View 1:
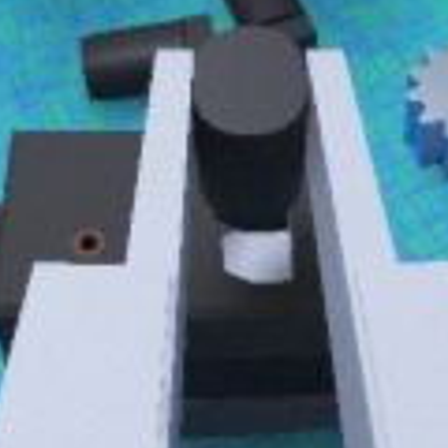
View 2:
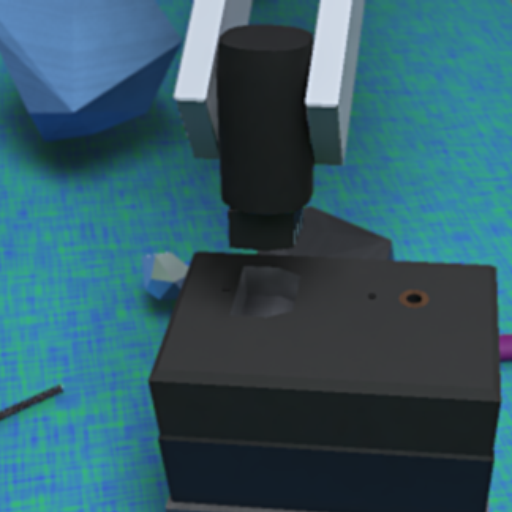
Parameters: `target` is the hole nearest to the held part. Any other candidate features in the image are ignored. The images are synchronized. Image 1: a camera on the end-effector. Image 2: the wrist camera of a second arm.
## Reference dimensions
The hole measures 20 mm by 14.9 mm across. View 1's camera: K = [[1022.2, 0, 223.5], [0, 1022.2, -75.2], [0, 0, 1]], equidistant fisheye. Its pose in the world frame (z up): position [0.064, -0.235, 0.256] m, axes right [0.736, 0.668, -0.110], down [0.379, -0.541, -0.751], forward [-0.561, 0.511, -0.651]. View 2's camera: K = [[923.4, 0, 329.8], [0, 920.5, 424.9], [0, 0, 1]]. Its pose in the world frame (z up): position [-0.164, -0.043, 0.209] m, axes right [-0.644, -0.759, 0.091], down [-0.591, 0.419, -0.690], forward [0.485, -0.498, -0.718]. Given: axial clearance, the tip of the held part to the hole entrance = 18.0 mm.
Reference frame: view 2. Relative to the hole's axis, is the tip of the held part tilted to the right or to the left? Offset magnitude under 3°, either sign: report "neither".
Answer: left
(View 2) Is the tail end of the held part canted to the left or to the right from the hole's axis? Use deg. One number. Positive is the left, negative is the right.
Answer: -4
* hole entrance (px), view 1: (257,241)
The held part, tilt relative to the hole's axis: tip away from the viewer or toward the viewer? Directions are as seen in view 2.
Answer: toward
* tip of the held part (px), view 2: (268,233)
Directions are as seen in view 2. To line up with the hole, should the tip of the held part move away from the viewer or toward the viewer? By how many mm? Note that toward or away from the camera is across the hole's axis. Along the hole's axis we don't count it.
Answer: away, 1.7 mm
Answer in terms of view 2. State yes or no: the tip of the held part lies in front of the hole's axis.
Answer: yes
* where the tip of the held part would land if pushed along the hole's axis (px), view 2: (273,295)
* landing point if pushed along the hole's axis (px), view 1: (249,236)
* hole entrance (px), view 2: (266,291)
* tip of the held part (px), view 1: (250,189)
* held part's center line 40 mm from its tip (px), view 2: (266,53)
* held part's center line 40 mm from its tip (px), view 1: (249,88)
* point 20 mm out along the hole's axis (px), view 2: (261,222)
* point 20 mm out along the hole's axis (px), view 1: (260,189)
